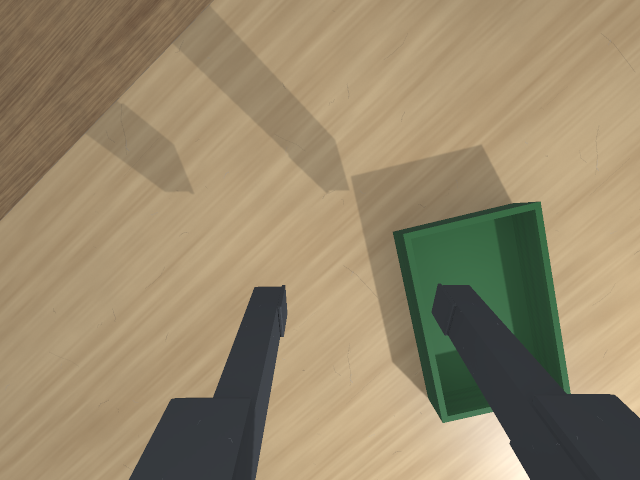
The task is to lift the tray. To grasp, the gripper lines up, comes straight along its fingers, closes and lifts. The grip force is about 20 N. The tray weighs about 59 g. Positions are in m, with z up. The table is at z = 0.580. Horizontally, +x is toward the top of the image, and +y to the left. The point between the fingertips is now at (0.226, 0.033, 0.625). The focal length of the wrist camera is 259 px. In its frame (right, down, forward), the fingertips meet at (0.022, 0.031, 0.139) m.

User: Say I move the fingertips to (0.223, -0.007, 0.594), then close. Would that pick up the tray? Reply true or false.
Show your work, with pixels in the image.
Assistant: Open fingertips: (353, 287) and (473, 286)
Their height above the table: 0.014 m
Way in: clear.
The fingers overlap it by 0.013 m from their tips.
Width at the pads: 0.008 m
Once gripped, the pads press on it head-on.
Weight: about 59 g
Center of mass: (474, 308)
The pads can hold that.
Answer: true

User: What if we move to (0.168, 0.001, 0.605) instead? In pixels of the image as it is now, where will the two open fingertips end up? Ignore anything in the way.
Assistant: (342, 377) and (466, 376)

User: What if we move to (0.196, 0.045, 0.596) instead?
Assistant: (273, 328) and (393, 327)

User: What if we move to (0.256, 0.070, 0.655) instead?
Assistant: (185, 251) and (377, 249)
